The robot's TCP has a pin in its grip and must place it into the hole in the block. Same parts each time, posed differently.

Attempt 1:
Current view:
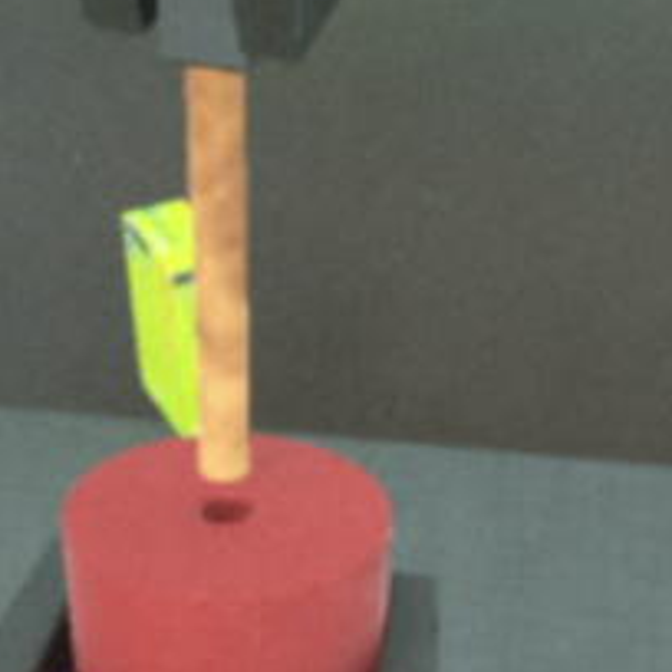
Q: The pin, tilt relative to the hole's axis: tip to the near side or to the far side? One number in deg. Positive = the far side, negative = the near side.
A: 0
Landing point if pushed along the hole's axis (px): (224, 508)
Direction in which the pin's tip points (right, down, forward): [-0.12, 0.83, 0.54]
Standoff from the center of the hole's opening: 4.8 mm

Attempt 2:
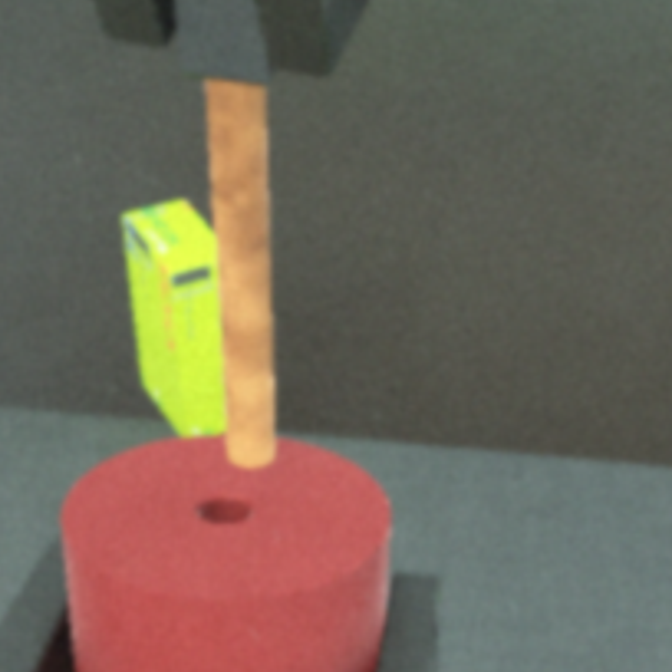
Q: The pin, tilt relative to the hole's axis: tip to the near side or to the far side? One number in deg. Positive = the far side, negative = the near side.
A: 8
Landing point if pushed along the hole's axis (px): (251, 499)
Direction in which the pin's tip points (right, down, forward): [-0.12, 0.75, 0.65]
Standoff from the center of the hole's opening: 5.8 mm

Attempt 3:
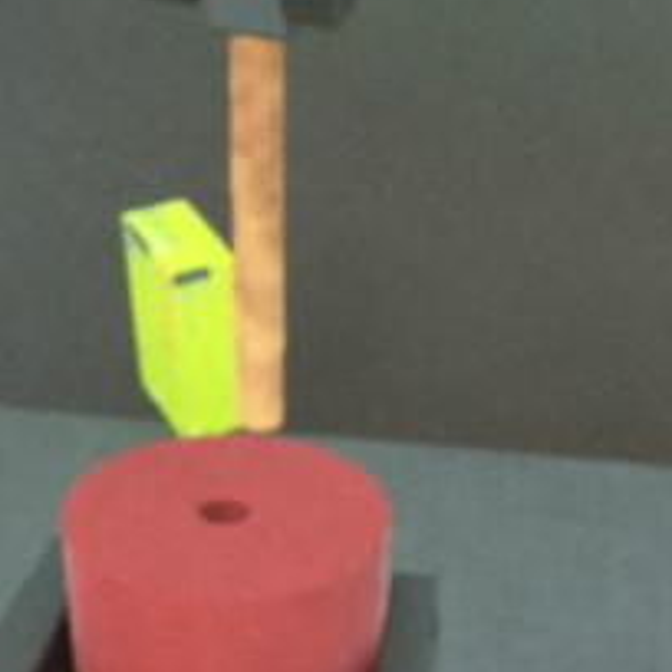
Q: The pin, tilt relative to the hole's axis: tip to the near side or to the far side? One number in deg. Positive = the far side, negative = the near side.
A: 0
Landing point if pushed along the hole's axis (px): (259, 462)
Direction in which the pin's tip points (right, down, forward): [-0.12, 0.83, 0.54]
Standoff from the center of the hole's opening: 5.5 mm

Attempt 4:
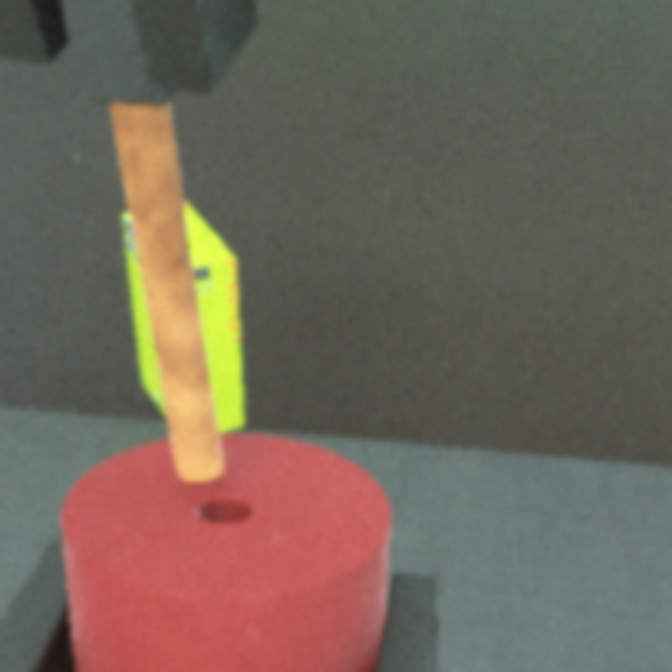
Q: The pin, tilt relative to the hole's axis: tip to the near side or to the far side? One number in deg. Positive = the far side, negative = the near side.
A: 8
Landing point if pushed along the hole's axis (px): (201, 490)
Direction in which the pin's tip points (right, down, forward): [-0.05, 0.75, 0.66]
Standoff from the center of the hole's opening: 2.9 mm

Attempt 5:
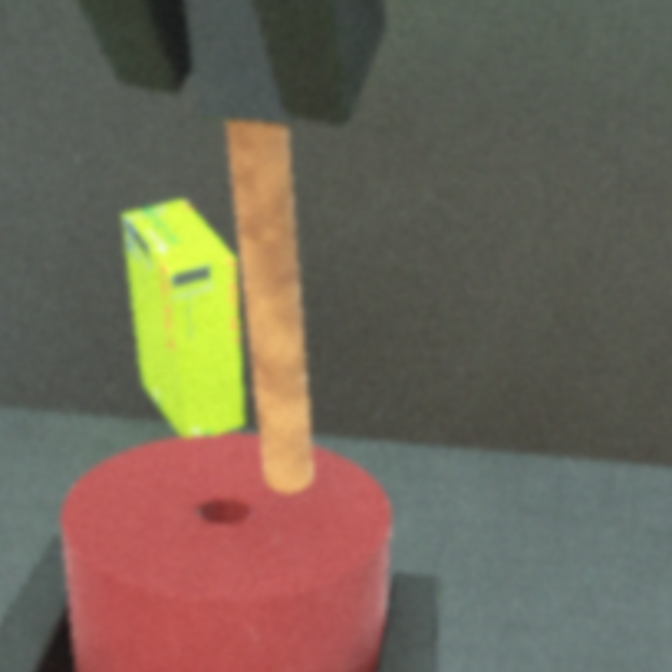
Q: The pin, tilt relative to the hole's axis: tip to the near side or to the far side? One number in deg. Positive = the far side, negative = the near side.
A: 12
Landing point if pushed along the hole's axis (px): (288, 518)
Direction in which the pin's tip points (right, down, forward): [-0.08, 0.70, 0.71]
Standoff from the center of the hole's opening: 5.2 mm

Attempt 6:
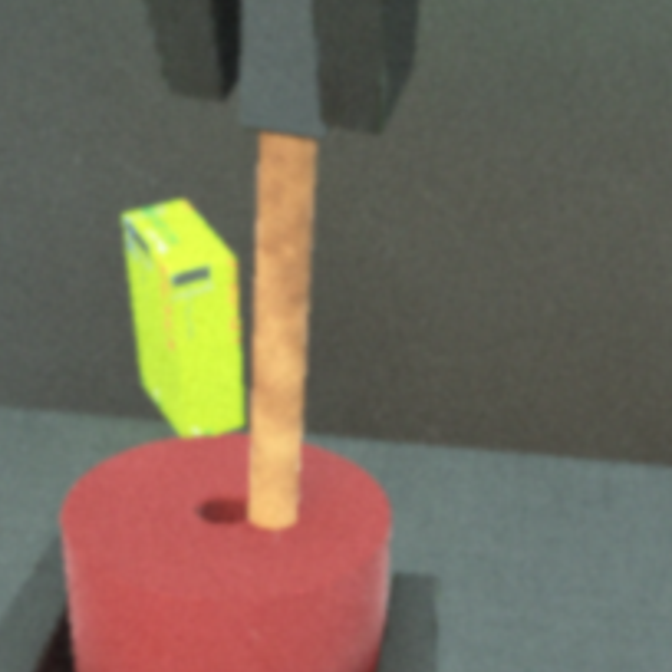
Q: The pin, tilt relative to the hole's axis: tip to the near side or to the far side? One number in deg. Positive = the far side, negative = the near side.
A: 1
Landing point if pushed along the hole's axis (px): (272, 517)
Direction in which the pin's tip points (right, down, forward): [-0.16, 0.83, 0.54]
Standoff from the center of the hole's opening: 0.2 mm

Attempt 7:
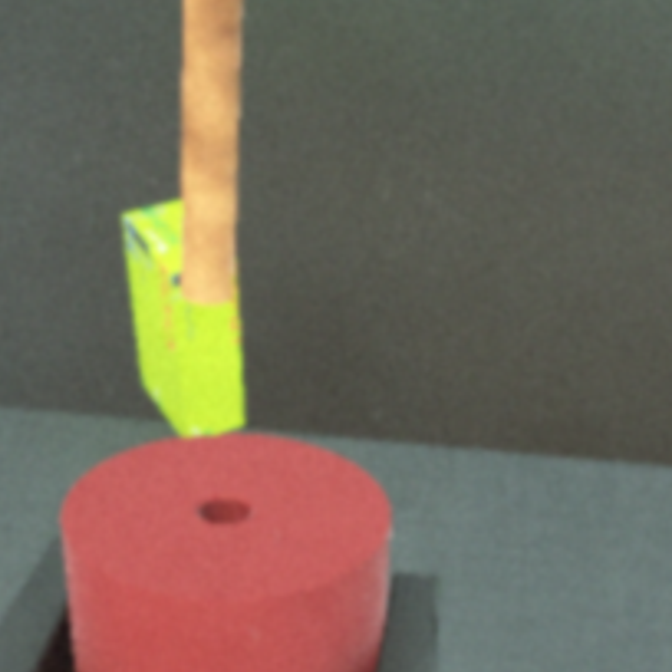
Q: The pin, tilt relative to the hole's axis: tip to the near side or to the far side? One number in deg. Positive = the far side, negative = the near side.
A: -1
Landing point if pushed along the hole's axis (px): (212, 490)
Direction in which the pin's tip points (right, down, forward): [-0.16, 0.84, 0.51]
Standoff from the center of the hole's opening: 22.6 mm

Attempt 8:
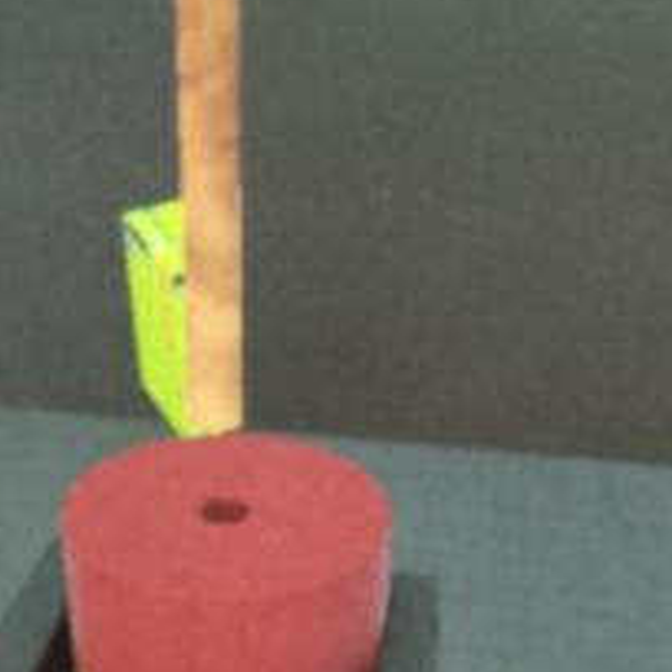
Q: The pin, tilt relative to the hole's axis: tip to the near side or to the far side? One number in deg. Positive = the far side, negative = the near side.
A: -7
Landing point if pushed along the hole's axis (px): (217, 556)
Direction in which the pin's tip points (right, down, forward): [-0.10, 0.89, 0.44]
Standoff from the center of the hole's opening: 15.6 mm
